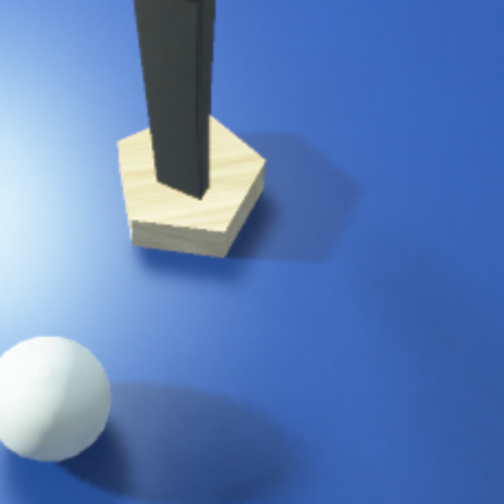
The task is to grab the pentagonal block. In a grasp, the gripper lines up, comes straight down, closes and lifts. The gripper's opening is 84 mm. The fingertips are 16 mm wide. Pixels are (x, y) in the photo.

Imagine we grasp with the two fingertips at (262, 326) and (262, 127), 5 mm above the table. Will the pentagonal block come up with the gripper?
No.
